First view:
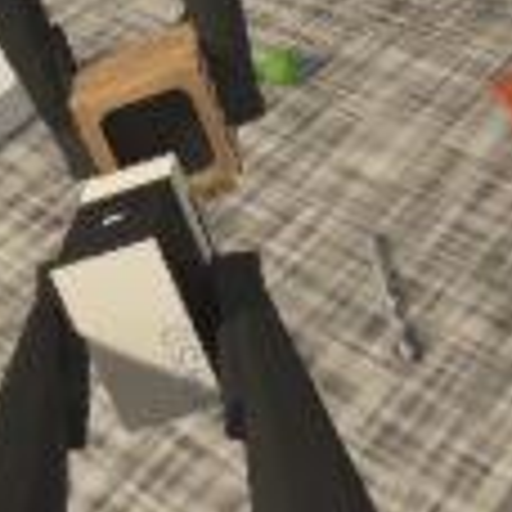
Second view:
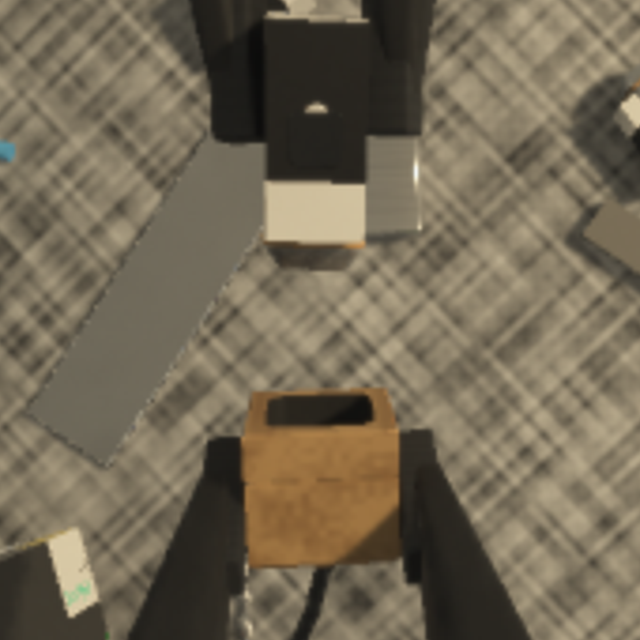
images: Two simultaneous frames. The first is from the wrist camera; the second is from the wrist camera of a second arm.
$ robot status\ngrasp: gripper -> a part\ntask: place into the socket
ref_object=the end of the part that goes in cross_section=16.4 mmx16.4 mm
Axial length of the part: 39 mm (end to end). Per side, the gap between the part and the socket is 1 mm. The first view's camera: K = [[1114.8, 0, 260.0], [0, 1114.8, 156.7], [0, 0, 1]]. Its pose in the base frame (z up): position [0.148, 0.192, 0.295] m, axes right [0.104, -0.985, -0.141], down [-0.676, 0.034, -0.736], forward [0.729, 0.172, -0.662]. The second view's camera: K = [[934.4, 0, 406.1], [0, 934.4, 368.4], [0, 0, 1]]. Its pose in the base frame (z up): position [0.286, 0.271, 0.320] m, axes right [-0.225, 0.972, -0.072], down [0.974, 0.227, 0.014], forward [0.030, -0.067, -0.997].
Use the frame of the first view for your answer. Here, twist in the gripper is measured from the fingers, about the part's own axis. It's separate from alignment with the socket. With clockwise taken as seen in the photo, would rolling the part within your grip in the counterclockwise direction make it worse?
Yes
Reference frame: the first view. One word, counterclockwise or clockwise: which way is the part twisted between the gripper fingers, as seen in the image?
counterclockwise
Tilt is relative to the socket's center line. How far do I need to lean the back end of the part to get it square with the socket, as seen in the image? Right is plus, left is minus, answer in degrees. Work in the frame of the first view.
5°
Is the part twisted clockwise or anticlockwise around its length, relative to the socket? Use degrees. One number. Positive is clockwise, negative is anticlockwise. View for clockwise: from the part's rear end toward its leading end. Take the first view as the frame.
-1
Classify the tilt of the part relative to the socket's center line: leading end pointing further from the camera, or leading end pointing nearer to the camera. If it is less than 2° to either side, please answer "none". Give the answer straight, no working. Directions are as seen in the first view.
further
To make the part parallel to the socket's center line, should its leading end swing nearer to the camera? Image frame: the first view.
yes
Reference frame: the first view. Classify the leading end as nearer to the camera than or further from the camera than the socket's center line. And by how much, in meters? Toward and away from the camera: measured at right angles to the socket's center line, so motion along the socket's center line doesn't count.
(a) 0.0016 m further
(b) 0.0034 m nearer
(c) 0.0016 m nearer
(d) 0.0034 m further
d
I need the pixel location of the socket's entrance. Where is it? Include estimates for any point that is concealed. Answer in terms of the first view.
(157, 140)
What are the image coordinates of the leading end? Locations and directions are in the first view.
(166, 224)
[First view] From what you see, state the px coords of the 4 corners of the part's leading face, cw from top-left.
(121, 204), (185, 183), (211, 243), (147, 264)
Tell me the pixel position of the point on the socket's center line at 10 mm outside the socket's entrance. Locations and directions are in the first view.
(157, 165)
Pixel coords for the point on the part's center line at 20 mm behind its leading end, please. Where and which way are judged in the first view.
(154, 277)
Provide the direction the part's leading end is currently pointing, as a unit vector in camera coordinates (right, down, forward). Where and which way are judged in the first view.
[0.01, -0.35, 0.93]
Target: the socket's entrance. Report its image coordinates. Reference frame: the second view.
(320, 409)
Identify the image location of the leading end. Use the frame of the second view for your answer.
(313, 260)
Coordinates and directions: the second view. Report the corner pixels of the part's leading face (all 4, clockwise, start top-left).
(278, 250), (346, 251), (349, 270), (277, 269)
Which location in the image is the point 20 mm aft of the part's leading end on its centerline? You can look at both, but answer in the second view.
(314, 140)
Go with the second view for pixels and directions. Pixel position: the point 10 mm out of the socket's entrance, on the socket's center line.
(318, 353)
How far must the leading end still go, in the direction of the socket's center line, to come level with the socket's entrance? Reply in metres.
0.0253 m
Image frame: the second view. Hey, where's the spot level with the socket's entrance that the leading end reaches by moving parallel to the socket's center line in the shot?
(317, 403)
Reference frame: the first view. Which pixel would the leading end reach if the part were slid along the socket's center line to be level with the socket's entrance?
(166, 157)
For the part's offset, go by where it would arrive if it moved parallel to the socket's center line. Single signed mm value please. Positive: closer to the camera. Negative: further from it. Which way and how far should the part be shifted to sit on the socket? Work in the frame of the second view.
3.8
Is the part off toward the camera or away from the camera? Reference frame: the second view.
away from the camera
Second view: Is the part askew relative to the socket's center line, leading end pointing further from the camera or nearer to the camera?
further
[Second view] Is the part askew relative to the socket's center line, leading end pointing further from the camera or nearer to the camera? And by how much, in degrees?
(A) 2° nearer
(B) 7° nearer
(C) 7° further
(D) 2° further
C
